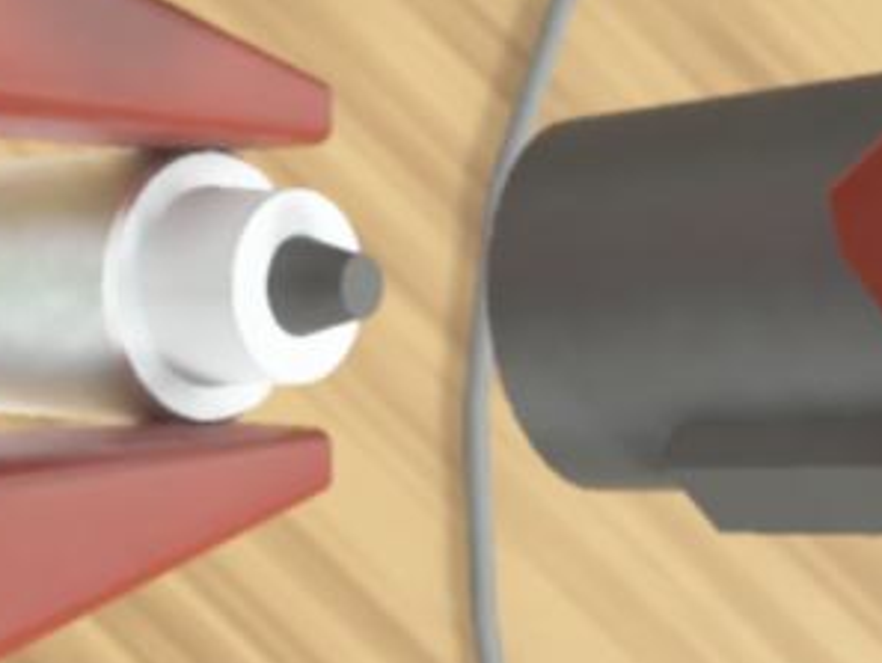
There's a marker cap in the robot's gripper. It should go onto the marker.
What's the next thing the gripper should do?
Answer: Swing the marker cap's rear end 4.2° down in the image and 2.7° towards the camera, pivoting on its leading end. Shift the marker cap 1.0 mm up in the image and 13.5 mm away from the camera. Then guide it straight on.
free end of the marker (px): [363, 286]
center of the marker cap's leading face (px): [588, 304]
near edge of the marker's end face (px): [341, 286]
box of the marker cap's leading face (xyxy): [482, 119, 680, 490]
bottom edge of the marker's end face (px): [363, 319]
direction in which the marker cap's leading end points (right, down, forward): [-0.75, 0.09, 0.66]
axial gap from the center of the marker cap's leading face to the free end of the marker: 27.9 mm
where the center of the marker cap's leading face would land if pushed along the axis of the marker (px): [229, 300]
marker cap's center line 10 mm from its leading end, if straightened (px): [751, 305]
